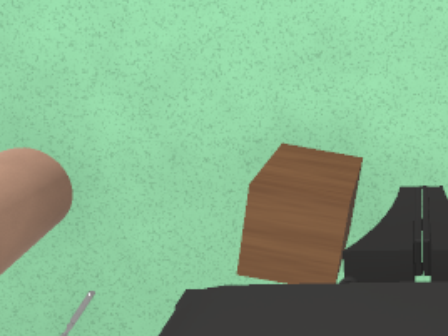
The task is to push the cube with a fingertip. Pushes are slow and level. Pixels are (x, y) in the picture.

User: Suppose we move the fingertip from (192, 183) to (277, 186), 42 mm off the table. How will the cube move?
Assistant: It slides, and turns clockwise by about 25° (seen from above).
